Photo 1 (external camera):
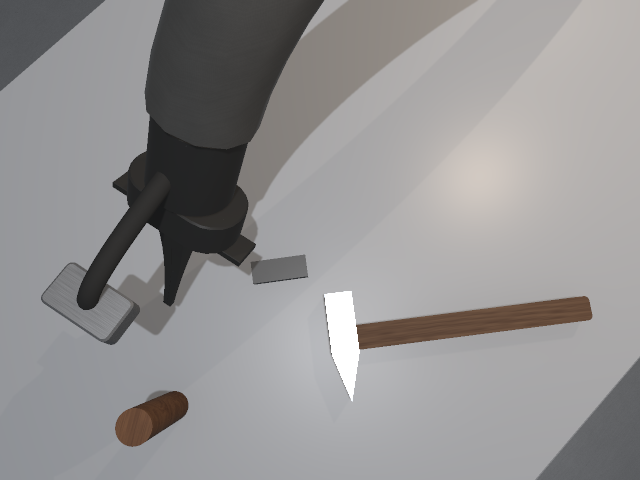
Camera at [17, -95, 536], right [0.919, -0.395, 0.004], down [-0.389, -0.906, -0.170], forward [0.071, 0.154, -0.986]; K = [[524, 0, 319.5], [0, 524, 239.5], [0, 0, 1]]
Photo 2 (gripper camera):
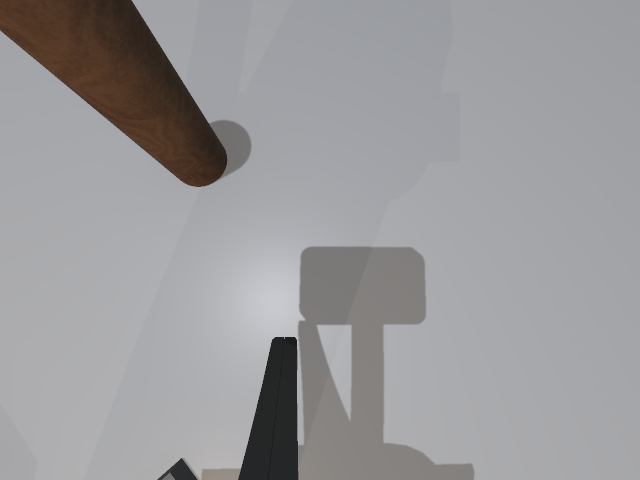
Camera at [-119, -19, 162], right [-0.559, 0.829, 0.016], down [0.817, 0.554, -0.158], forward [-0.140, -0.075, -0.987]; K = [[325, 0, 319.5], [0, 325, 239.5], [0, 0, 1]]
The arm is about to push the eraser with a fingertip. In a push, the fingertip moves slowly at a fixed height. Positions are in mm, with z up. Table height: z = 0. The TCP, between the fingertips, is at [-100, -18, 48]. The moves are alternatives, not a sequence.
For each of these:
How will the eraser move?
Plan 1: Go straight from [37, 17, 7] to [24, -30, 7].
It slides, and turns clockwise by about 20° (seen from above).
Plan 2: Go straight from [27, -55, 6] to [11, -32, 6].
It slides, and turns counterclockwise by about 25° (seen from above).
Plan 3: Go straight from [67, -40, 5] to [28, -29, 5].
It slides along with almost no turn.
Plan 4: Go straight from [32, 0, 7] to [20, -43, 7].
It slides, and turns clockwise by about 40° (seen from above).
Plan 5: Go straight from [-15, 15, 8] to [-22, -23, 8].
It slides, and turns counterclockwise by about 30° (seen from above).
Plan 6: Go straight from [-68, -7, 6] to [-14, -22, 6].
It slides along with almost no turn.
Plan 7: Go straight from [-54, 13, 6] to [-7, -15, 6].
It slides along with almost no turn.
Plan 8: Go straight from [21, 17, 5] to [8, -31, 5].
It slides, and turns clockwise by about 35° (seen from above).
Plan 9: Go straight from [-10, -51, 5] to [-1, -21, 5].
It slides, and turns clockwise by about 35° (seen from above).
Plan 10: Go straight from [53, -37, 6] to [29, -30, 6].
It slides along with almost no turn.
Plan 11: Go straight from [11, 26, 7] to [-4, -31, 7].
It slides, and turns counterclockwise by about 40° (seen from above).
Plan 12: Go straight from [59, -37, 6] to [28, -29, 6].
It slides along with almost no turn.
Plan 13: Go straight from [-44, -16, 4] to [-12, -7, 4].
It slides, and turns clockwise by about 20° (seen from above).
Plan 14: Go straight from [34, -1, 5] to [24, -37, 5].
It slides, and turns clockwise by about 30° (seen from above).
